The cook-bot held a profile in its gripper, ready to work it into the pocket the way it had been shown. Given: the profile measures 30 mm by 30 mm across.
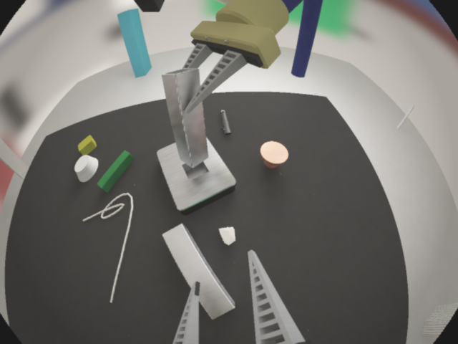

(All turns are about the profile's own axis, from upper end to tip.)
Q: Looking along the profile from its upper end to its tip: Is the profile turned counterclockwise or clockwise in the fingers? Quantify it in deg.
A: counterclockwise, 7°
